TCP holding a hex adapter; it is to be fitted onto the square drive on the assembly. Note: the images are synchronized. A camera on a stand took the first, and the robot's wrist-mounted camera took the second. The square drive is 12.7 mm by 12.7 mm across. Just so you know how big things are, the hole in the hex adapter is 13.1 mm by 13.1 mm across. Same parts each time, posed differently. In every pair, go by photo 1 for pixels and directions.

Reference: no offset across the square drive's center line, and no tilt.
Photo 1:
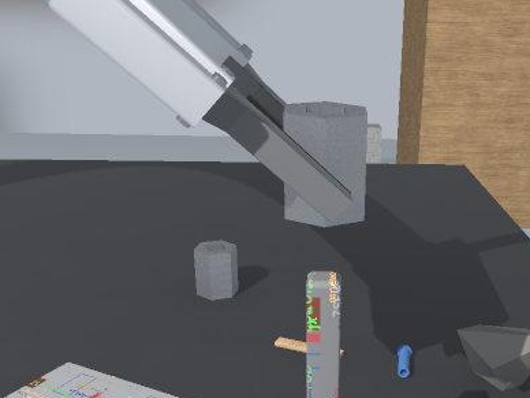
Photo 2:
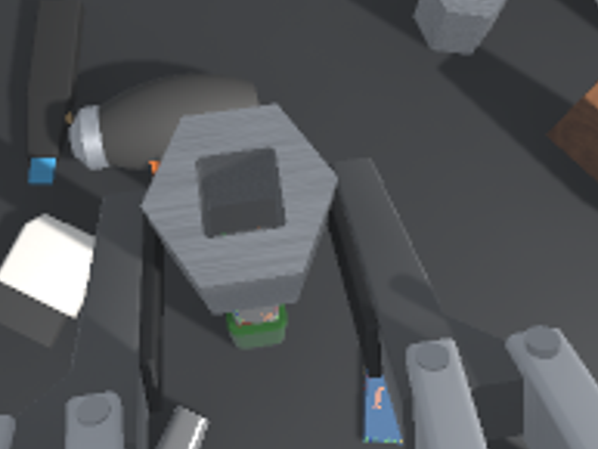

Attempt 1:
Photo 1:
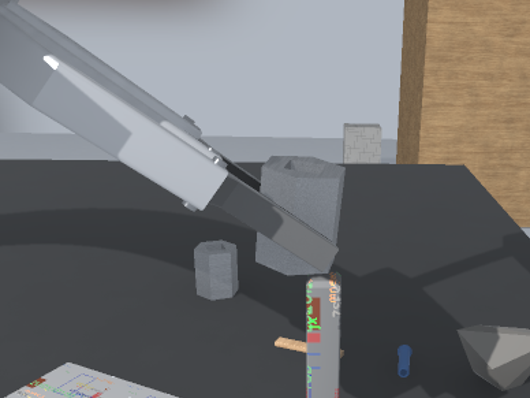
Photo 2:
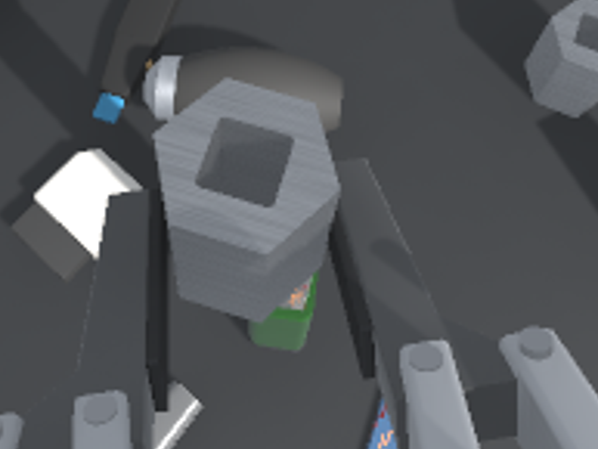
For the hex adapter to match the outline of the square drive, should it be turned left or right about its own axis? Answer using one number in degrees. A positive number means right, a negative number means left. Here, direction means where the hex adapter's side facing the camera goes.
+8.7
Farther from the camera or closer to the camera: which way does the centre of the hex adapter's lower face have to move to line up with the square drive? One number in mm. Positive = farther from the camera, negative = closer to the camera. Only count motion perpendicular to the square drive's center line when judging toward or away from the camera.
-9.2
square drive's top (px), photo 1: (324, 276)

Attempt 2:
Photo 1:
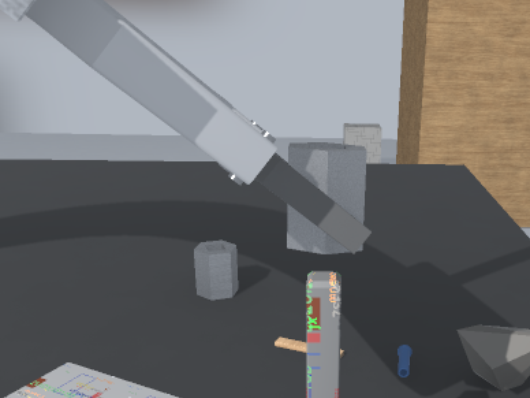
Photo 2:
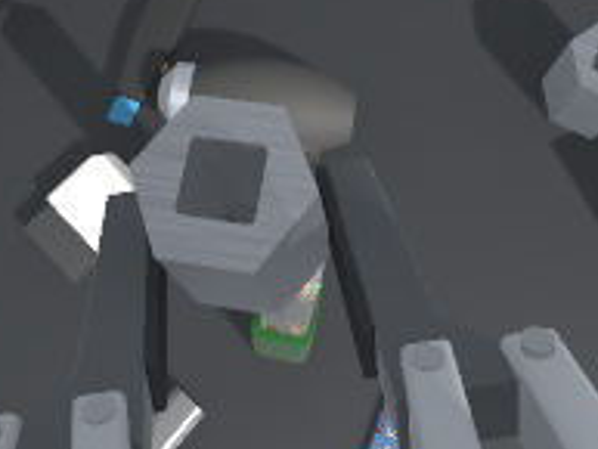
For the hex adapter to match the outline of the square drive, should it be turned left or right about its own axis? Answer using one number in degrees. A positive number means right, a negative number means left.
-0.8
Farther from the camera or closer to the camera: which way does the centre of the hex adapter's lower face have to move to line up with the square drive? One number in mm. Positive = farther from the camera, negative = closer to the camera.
-8.2
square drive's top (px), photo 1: (324, 276)

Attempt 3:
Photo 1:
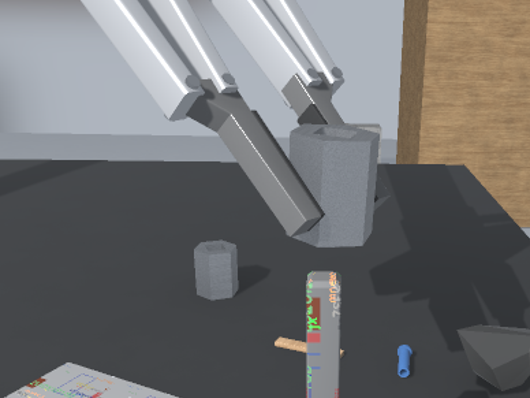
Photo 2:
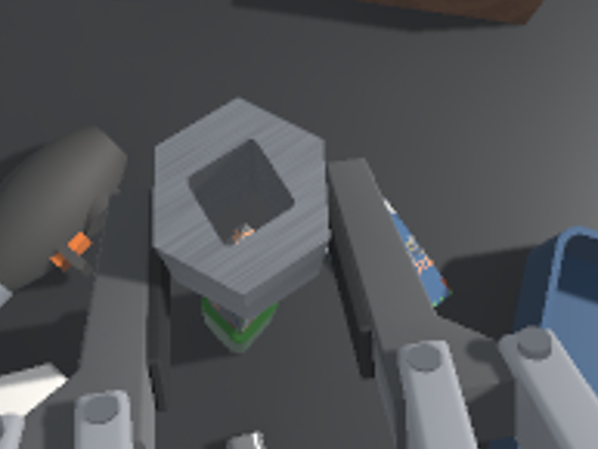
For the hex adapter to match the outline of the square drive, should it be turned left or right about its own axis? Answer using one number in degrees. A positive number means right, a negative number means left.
+14.6
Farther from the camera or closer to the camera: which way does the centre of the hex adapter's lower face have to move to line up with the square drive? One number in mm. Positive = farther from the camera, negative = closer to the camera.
+1.9
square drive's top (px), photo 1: (324, 276)

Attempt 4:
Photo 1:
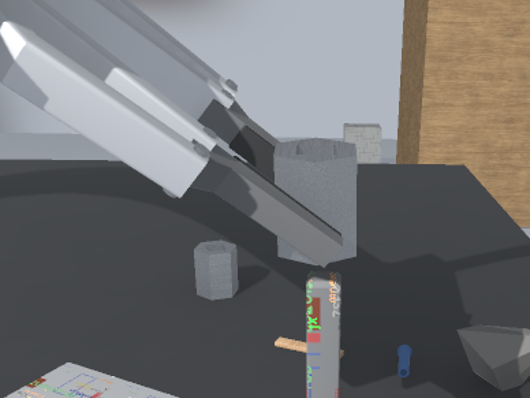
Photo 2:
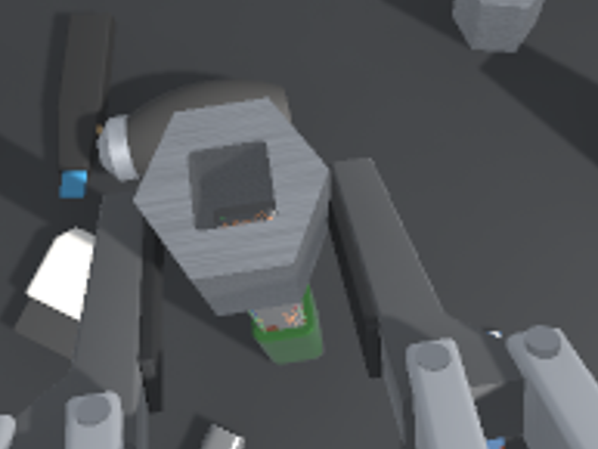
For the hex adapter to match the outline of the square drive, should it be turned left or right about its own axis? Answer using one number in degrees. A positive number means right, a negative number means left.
0.0
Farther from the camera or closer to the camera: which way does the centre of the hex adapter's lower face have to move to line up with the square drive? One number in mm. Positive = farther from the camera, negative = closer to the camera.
+1.4
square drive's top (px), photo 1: (324, 276)
